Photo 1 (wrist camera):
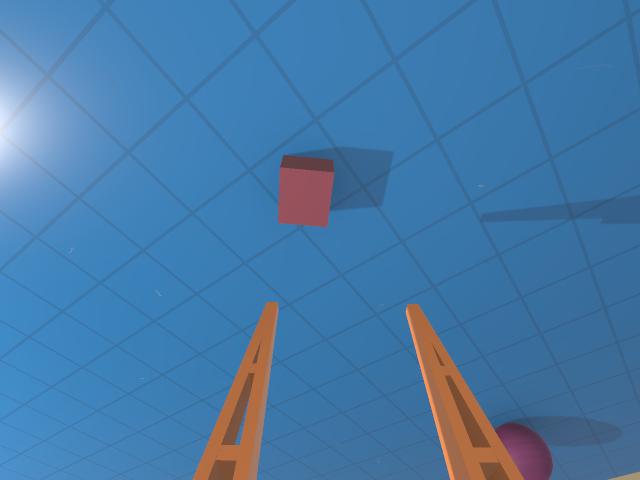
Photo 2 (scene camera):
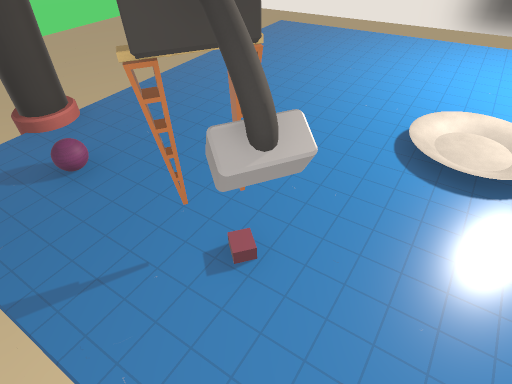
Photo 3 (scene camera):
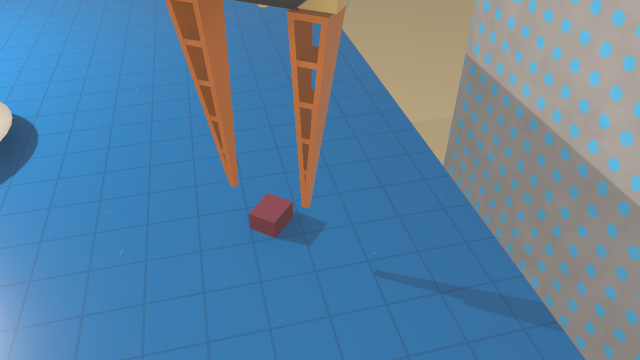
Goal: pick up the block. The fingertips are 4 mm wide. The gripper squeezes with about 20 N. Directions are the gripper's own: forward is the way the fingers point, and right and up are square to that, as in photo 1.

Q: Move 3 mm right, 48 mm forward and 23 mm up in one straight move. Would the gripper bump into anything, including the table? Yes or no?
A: Yes
